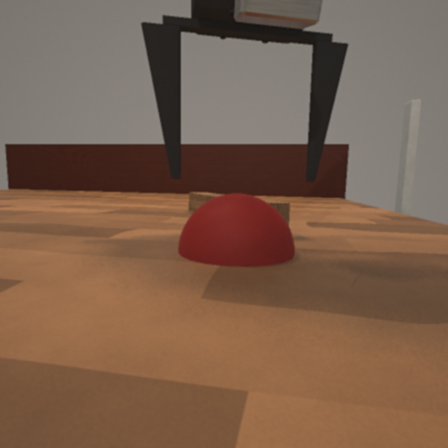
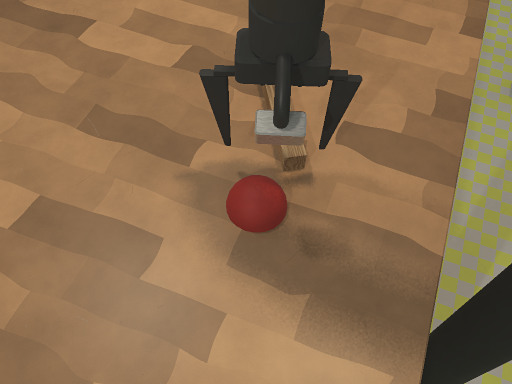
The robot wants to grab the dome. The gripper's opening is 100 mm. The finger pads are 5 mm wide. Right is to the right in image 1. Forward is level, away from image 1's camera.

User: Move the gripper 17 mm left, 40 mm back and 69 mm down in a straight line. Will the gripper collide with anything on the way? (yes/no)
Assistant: yes
